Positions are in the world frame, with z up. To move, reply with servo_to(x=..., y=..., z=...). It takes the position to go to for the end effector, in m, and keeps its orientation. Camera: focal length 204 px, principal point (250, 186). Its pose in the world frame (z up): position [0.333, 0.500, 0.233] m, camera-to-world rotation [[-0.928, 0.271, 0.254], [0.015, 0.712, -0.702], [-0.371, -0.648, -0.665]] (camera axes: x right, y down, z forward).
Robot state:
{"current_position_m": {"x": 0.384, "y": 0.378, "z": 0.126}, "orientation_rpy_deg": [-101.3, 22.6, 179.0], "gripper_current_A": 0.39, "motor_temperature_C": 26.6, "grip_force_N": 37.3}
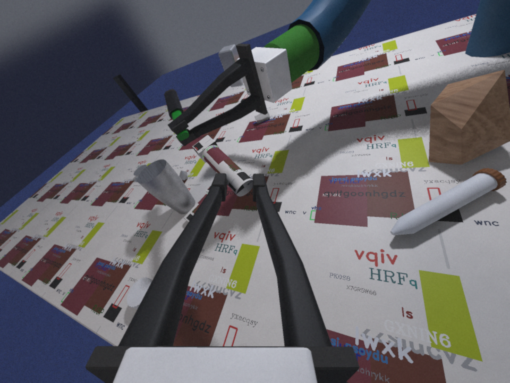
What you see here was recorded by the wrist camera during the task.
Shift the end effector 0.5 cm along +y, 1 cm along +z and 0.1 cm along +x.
servo_to(x=0.385, y=0.383, z=0.136)

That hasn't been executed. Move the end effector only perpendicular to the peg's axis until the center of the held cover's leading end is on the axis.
servo_to(x=0.400, y=0.384, z=0.127)
